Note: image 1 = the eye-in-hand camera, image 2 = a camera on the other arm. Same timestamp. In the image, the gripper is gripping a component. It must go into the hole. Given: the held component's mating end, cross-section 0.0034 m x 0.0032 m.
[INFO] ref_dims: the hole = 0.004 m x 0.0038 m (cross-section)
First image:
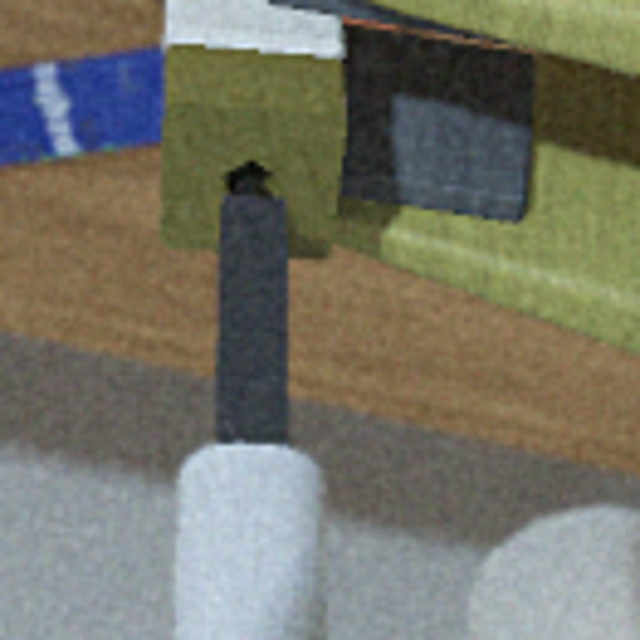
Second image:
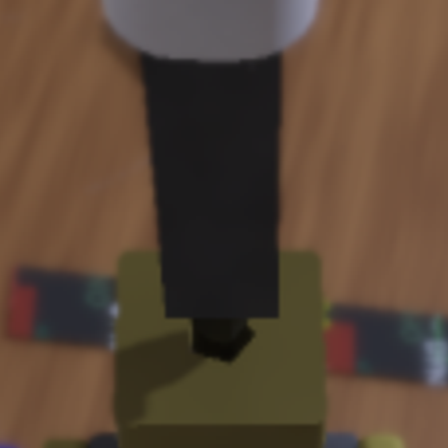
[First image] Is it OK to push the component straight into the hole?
Yes. It's lined up and straight, so slide it straight in.
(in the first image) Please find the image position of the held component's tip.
(251, 184)
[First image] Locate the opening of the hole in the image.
(250, 184)
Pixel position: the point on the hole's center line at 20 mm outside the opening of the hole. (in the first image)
(251, 407)
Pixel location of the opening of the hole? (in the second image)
(220, 334)
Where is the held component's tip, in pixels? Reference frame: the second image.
(223, 333)
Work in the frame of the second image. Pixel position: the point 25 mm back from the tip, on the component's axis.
(211, 16)
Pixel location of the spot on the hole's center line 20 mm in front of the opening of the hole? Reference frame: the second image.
(210, 98)
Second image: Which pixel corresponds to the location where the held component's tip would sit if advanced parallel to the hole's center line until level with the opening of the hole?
(223, 335)
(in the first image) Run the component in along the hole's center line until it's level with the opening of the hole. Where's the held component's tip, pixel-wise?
(251, 182)
